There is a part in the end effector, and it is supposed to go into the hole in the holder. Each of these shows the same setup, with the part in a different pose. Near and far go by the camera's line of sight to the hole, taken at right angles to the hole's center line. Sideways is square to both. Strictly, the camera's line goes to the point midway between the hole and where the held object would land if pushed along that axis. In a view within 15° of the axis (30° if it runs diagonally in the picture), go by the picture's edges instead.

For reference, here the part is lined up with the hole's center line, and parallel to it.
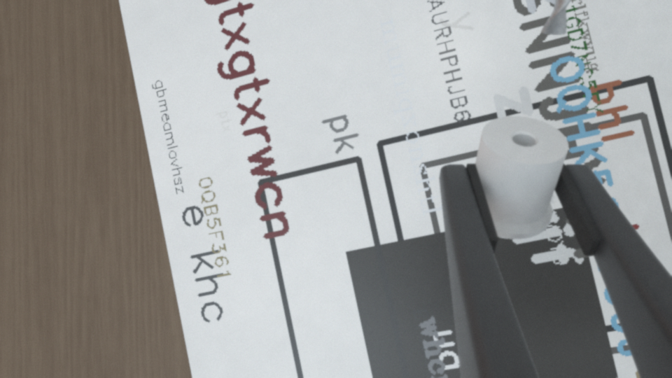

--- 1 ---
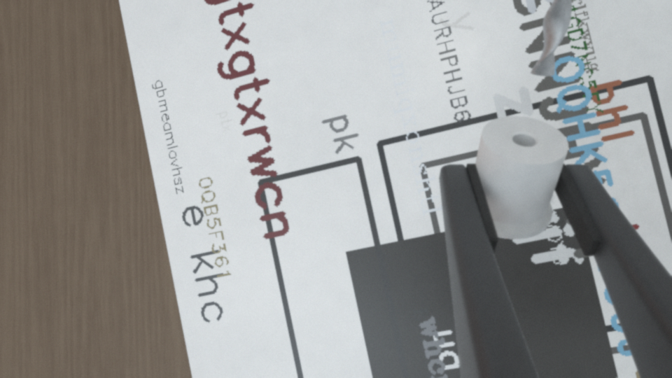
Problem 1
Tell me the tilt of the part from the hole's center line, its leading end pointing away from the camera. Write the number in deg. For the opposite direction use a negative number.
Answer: 0
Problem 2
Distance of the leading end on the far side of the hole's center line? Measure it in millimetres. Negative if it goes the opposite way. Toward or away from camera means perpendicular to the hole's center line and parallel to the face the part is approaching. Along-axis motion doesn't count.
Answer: 0
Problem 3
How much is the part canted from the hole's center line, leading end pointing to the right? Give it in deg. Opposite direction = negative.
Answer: 0
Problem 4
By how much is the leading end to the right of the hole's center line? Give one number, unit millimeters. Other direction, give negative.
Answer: 0
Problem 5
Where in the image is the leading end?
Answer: (542, 73)
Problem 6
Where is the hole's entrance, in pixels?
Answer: (524, 138)
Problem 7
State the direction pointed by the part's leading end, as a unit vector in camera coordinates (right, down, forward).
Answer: [0.00, 0.76, 0.65]

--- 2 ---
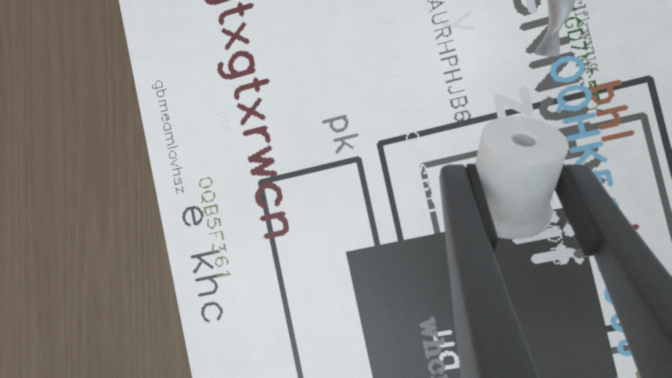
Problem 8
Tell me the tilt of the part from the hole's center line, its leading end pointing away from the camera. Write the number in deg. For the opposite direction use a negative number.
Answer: 0
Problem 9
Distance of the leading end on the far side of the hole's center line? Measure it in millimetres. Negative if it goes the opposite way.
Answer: -2
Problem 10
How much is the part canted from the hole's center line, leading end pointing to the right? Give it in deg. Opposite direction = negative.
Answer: 0
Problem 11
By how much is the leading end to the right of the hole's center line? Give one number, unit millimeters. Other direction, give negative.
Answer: 0
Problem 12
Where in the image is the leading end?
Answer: (546, 54)
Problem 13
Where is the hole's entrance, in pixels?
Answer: (524, 138)
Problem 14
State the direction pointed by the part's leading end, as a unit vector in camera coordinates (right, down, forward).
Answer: [0.00, 0.76, 0.65]

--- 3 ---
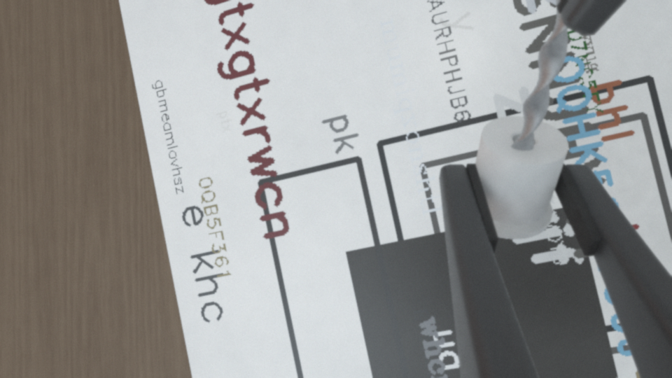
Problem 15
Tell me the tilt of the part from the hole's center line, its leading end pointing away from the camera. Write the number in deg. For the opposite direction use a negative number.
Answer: 7
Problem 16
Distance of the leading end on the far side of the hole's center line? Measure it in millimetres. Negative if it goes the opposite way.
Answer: -5
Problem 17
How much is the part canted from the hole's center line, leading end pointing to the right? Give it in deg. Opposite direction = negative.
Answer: -2
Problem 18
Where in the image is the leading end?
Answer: (522, 147)
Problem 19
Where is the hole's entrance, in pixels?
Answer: (524, 138)
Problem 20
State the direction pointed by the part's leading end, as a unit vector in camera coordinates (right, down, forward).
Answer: [0.01, 0.68, 0.73]

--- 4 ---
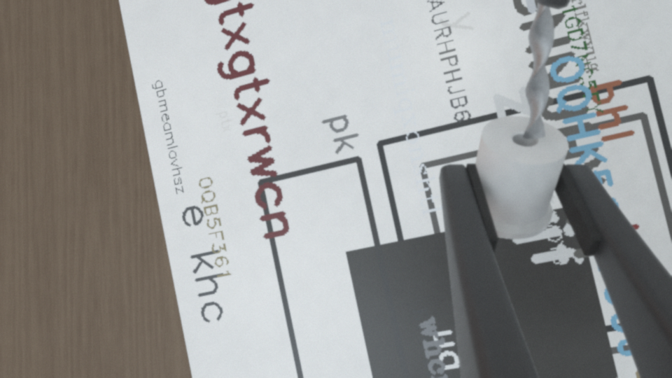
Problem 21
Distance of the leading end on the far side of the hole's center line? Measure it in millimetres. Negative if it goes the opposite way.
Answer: 1
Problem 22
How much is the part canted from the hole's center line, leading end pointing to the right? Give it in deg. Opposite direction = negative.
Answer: 9
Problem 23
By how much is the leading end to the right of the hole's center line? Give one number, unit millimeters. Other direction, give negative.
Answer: 2
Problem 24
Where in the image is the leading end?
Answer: (533, 136)
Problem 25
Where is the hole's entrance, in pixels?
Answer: (524, 138)
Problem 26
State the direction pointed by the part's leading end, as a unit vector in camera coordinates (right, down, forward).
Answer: [0.16, 0.78, 0.61]

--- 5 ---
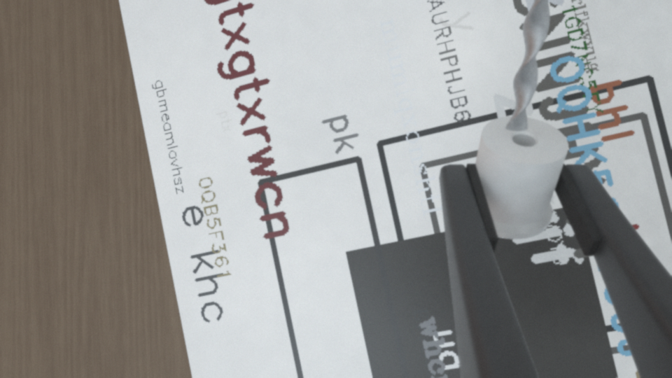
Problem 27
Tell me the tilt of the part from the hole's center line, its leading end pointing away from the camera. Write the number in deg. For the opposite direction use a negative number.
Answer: 0
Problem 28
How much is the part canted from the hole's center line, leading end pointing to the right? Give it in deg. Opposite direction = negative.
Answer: 3
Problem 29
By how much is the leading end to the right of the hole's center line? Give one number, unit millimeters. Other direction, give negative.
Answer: -2
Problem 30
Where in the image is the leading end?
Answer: (516, 128)
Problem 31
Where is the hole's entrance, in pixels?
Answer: (524, 138)
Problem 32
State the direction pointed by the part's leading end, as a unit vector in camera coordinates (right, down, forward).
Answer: [0.05, 0.77, 0.63]

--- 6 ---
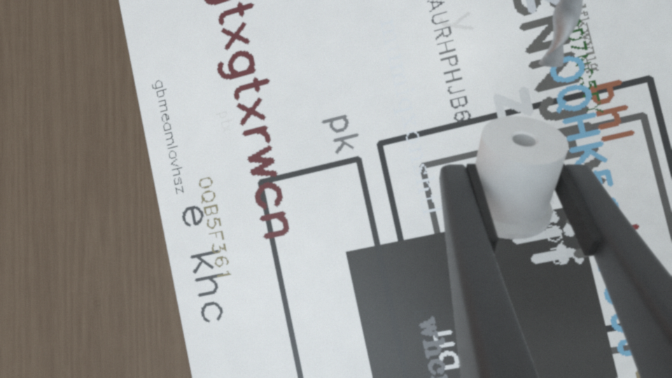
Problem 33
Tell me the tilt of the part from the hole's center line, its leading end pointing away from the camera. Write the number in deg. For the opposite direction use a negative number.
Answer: 6
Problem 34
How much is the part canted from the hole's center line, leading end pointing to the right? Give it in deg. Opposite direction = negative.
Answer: -2
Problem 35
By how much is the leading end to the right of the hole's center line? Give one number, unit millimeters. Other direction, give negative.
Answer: 1
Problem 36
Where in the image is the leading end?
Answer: (550, 64)
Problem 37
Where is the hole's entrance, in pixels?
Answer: (524, 138)
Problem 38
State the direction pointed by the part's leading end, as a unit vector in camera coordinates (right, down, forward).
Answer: [0.01, 0.69, 0.73]
